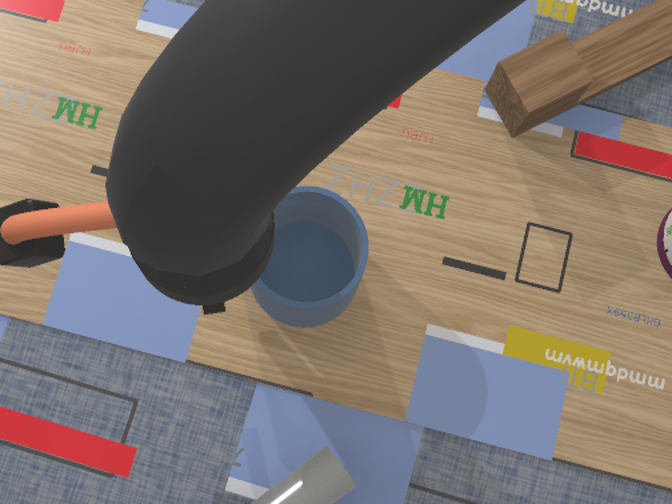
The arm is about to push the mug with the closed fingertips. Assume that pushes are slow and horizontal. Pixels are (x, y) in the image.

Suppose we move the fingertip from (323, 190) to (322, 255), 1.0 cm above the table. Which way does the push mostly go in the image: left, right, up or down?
down

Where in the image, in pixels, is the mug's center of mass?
(297, 255)

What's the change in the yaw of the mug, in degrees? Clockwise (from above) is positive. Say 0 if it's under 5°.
34
